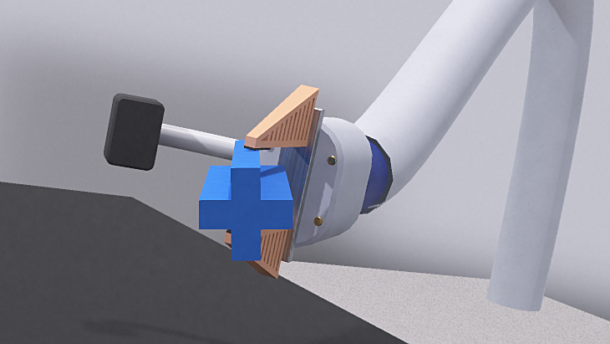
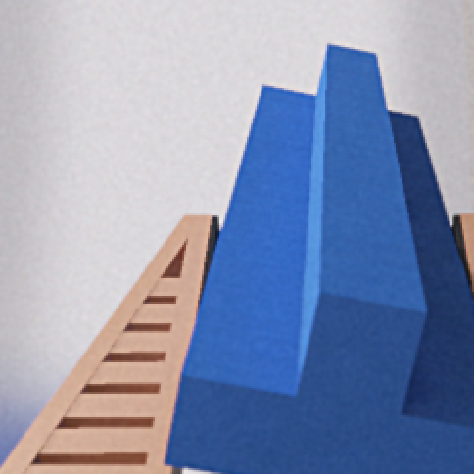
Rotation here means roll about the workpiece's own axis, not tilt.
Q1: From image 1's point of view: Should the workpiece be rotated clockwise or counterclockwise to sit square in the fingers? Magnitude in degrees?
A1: Clockwise, 12.1°
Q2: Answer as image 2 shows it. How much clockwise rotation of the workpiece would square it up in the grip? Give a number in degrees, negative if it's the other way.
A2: -12.1
